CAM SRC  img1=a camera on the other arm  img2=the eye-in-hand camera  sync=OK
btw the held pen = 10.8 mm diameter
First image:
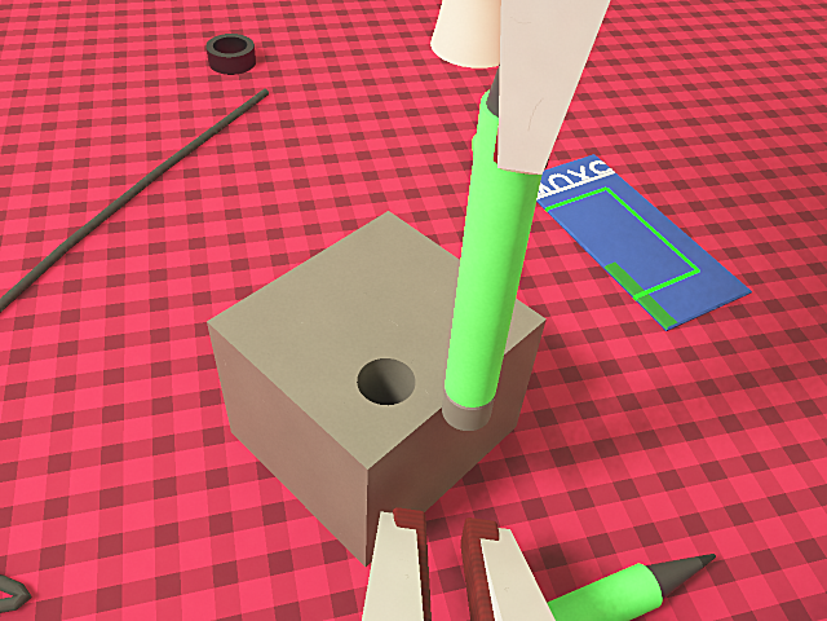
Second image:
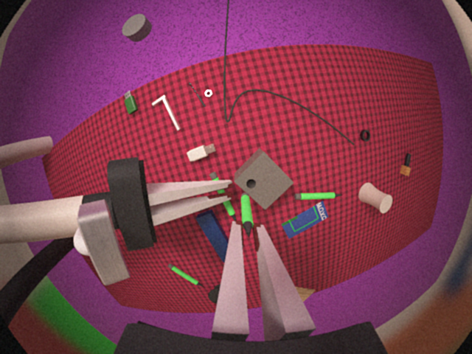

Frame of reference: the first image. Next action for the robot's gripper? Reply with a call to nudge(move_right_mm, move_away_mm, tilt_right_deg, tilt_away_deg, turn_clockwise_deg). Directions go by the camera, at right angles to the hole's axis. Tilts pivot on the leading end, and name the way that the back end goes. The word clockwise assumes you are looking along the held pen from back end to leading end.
nudge(-18.4, 6.2, 1, 0, 0)

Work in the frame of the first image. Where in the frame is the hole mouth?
(386, 381)

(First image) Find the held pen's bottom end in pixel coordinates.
(466, 412)

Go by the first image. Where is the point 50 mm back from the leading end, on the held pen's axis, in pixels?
(494, 243)

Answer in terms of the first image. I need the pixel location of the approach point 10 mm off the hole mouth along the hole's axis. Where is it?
(387, 353)

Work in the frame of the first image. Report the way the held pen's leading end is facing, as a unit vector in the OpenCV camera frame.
[-0.05, 0.67, 0.74]

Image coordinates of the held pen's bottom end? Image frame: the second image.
(245, 196)

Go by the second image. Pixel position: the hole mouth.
(251, 183)

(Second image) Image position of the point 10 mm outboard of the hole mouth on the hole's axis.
(251, 186)

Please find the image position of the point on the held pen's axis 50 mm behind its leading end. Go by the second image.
(246, 212)

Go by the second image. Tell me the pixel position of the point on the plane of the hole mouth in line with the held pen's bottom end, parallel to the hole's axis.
(245, 196)

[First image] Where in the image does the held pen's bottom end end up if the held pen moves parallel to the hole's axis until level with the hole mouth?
(465, 413)
